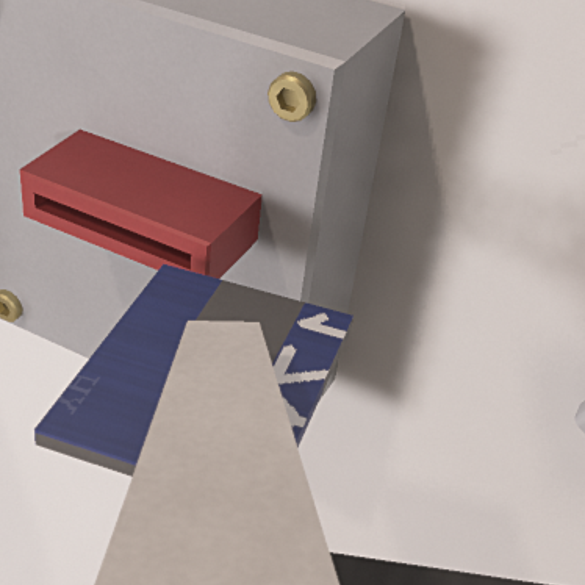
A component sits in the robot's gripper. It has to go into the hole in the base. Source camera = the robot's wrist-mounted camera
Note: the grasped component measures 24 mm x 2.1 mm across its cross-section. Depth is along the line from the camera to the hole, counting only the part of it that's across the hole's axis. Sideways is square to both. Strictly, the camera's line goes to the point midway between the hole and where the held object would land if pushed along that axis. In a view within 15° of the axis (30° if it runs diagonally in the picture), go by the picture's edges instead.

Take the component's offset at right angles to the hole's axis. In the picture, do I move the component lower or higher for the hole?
Move it higher in the picture.
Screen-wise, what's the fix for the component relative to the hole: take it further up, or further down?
Take it further up on the screen.
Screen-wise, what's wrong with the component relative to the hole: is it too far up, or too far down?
It's too far down on the screen.
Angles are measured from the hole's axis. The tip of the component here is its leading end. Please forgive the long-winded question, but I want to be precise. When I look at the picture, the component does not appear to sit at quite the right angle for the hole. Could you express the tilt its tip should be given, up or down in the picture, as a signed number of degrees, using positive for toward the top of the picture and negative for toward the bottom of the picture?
-6°
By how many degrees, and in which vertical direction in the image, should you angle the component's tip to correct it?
6° down
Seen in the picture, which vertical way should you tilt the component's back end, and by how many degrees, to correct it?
Up, 6°
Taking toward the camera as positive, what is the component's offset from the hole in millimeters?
13.1 mm
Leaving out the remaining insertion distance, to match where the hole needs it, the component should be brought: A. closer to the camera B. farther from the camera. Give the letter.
B
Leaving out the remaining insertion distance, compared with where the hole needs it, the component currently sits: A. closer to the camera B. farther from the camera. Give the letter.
A
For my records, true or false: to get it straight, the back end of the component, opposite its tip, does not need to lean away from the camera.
False
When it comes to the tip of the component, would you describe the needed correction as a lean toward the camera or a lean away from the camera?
Toward
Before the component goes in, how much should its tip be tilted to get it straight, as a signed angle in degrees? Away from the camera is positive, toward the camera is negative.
-7°
